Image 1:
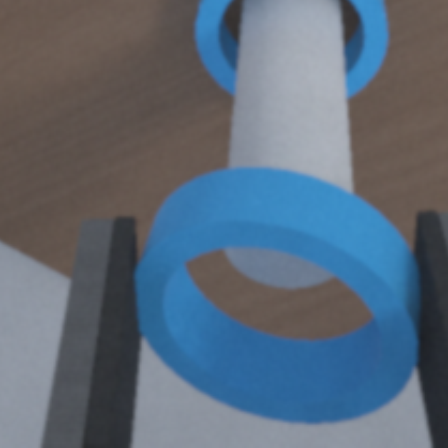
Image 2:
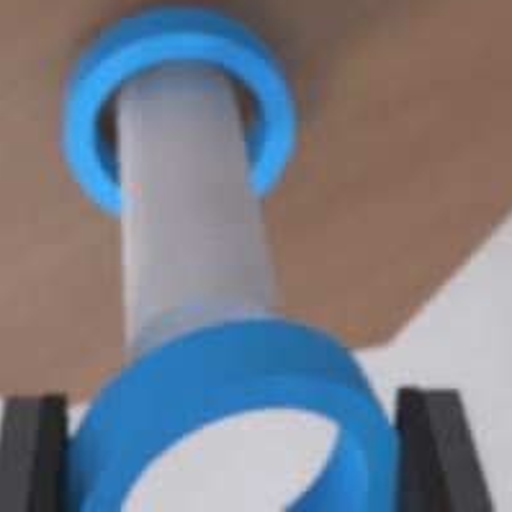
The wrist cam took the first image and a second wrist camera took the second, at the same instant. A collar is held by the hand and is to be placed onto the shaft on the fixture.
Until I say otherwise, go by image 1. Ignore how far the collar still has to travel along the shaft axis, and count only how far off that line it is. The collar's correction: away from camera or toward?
Away from the camera.
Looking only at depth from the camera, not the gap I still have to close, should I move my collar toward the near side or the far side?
Toward the far side.
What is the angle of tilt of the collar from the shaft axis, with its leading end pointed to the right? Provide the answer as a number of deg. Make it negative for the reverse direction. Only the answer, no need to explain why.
9
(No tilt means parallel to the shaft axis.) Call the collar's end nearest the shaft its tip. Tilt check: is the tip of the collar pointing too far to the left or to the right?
right
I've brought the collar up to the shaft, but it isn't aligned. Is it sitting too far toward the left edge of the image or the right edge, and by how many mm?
The left edge, 0.6 mm
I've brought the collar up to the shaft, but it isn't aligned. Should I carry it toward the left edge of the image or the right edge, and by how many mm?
The right edge, 0.6 mm
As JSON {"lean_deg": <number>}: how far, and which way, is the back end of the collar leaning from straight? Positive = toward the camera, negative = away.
{"lean_deg": -2}
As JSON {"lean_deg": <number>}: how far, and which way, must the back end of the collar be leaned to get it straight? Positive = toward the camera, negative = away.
{"lean_deg": 2}
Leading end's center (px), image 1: (282, 268)
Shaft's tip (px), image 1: (288, 240)
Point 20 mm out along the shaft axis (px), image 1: (286, 415)
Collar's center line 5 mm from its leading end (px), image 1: (273, 310)
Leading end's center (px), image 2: (223, 447)
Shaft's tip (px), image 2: (208, 360)
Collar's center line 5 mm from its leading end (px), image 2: (238, 493)
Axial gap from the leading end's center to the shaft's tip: 6.8 mm
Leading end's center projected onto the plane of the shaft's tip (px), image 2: (215, 388)
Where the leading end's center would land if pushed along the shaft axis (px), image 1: (283, 216)
